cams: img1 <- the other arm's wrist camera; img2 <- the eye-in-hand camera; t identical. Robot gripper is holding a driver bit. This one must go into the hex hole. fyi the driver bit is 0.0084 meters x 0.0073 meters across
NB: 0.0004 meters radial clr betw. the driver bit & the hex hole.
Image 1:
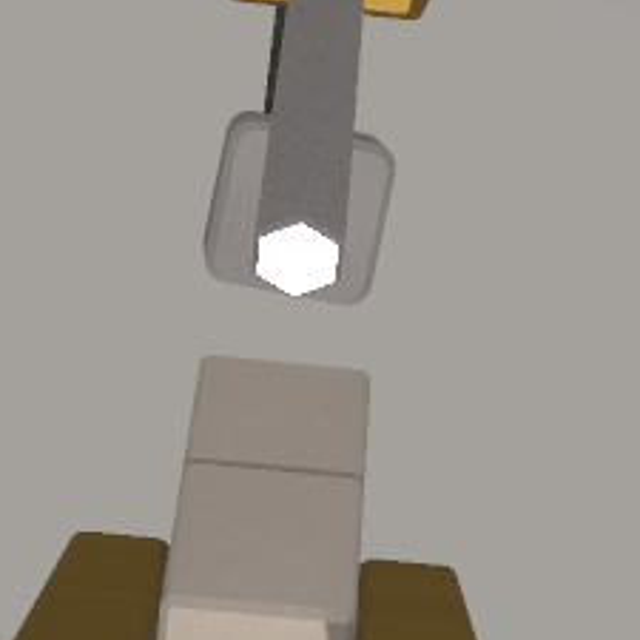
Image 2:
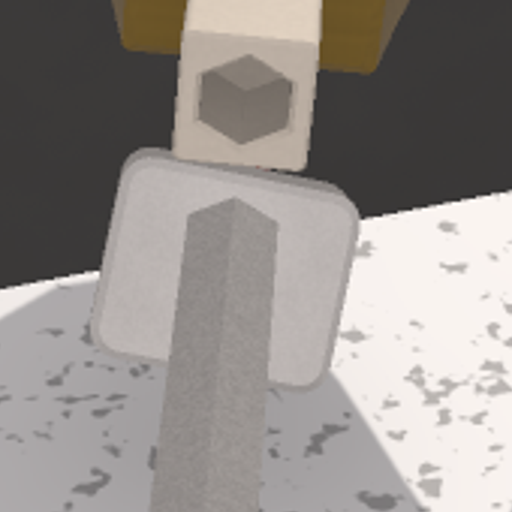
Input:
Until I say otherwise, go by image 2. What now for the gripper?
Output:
It's lined up and straight, so push it straight in.
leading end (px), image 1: (297, 259)
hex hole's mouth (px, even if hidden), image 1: (278, 432)
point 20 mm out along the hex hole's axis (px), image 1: (296, 266)
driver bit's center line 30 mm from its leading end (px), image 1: (318, 66)
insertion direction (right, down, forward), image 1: [-0.01, 0.47, -0.88]
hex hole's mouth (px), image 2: (244, 104)
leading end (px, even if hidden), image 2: (231, 236)
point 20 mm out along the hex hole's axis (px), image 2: (232, 230)
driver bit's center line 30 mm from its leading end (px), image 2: (207, 478)
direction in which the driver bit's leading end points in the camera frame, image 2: [-0.01, -0.48, 0.88]
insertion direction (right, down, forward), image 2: [-0.01, -0.48, 0.88]
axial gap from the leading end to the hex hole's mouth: 20.9 mm
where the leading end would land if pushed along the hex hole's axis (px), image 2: (244, 104)
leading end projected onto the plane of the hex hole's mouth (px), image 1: (278, 432)
